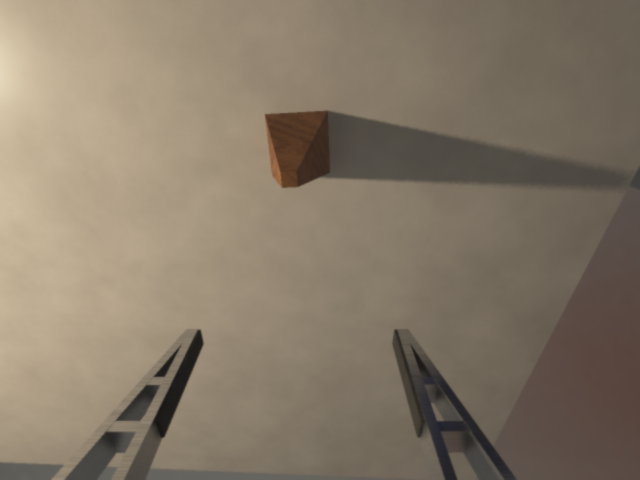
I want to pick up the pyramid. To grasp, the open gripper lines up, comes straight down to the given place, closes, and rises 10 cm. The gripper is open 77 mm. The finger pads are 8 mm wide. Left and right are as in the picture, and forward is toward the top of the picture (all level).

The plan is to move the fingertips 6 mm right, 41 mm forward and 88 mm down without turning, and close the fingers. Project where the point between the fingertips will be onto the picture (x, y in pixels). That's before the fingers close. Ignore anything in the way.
(315, 175)

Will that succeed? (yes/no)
yes

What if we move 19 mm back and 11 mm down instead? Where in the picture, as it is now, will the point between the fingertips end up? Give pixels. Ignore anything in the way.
(300, 350)

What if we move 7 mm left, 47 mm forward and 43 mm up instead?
(249, 315)

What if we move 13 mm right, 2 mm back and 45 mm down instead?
(327, 278)

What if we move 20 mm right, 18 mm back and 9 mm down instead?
(345, 352)
